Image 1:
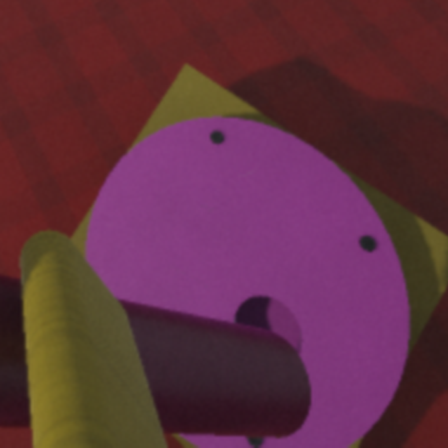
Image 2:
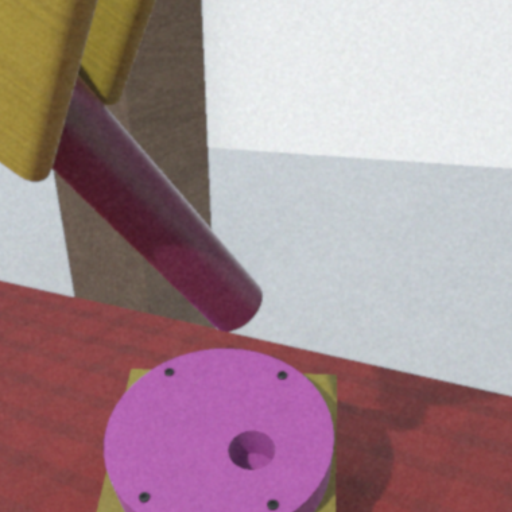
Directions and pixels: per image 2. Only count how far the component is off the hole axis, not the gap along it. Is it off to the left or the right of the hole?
left

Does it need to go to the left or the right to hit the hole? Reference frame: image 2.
right

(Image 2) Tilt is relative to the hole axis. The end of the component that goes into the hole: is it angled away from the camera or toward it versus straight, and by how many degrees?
Away from the camera, 5°

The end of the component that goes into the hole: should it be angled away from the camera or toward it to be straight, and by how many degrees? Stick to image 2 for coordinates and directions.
Toward the camera, 5°

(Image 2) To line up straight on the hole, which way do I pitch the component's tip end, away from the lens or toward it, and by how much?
Toward the lens, 5°

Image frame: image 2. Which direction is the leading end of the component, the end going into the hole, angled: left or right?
right
